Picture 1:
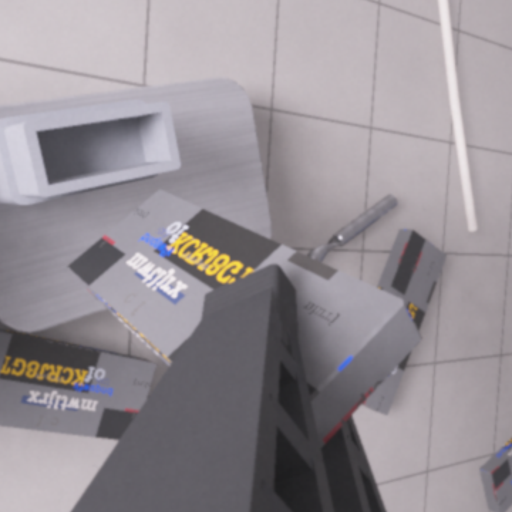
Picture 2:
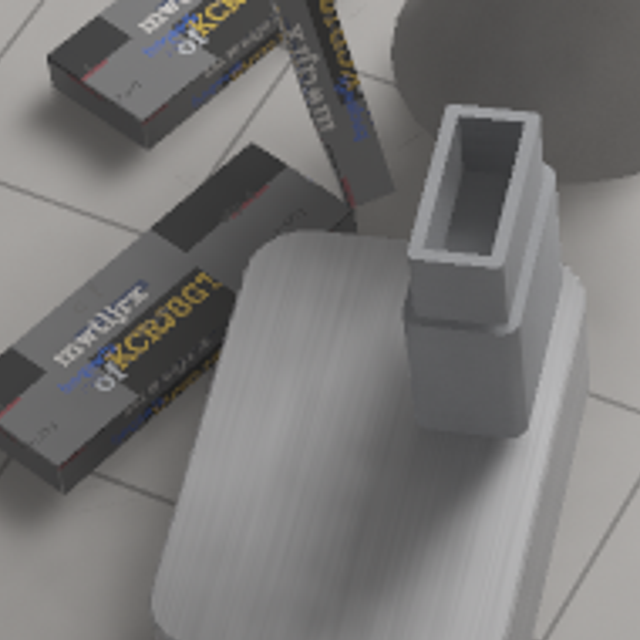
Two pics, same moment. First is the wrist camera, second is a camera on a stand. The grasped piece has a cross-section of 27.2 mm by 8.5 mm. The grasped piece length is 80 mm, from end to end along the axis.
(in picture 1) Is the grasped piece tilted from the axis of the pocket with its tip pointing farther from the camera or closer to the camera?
Farther

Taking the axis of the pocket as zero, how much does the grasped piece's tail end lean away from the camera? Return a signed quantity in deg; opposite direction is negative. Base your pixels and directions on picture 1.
-2

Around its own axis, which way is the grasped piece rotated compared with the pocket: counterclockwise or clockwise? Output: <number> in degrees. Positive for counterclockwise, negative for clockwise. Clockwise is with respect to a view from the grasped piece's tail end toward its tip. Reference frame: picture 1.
28

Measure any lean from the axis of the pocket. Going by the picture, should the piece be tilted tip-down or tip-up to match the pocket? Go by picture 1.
tip-down

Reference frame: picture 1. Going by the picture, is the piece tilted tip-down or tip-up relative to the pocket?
tip-up

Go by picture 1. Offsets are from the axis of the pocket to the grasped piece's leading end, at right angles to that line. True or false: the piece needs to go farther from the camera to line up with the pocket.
False

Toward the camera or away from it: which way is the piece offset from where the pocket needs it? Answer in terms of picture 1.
Away
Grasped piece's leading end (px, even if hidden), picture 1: [124, 239]
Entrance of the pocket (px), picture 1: [107, 146]
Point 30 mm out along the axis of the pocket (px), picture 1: [169, 138]
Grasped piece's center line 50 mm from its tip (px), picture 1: [235, 313]
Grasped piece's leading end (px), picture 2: [352, 153]
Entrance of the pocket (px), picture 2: [474, 184]
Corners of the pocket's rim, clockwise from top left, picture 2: [457, 115], [525, 122], [491, 256], [422, 249]
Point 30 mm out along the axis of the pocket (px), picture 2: [462, 59]
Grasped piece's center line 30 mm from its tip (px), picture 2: [306, 17]
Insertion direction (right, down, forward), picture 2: [0.05, 0.54, 0.84]
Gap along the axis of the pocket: 3 mm
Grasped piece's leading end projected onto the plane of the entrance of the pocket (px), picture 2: [353, 164]
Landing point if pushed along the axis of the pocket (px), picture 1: [119, 238]
